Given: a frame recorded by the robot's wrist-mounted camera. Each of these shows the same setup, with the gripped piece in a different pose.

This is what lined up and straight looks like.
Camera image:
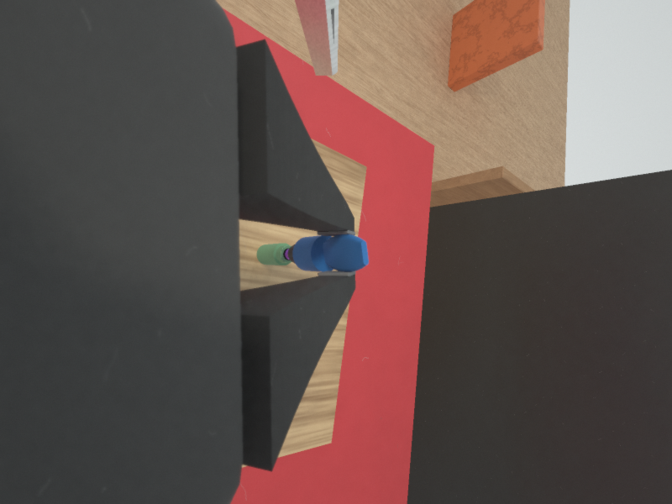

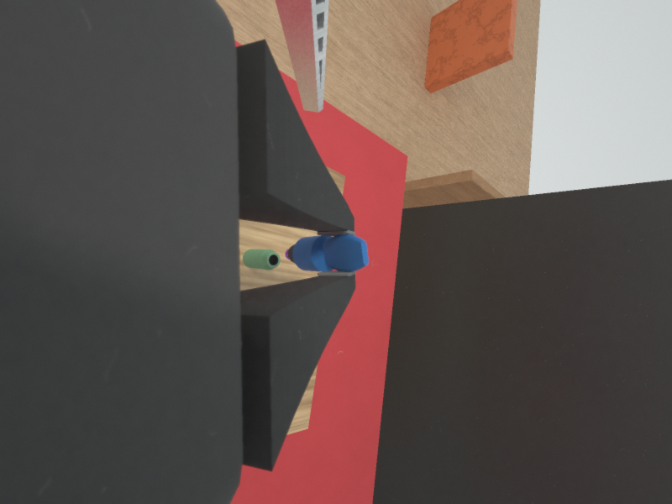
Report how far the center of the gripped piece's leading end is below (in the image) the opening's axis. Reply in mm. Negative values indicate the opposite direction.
-5
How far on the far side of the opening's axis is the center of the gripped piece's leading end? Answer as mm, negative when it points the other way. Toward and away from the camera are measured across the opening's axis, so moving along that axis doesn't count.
-4
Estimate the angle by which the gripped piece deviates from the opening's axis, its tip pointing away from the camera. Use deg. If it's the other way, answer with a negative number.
5
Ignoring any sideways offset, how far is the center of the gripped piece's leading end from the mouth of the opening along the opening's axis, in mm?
29 mm

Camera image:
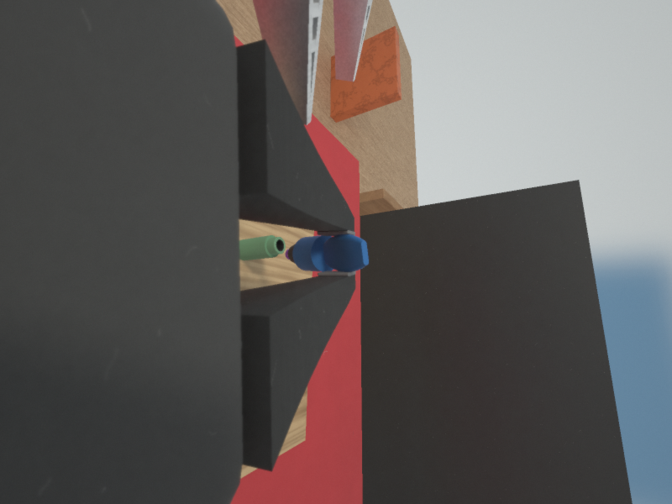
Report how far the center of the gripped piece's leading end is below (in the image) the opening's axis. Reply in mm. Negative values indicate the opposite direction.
7
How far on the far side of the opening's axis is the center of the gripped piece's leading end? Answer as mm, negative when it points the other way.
-1
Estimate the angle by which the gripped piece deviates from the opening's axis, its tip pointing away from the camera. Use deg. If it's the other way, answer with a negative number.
23
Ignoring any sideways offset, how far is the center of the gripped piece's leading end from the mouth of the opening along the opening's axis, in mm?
9 mm
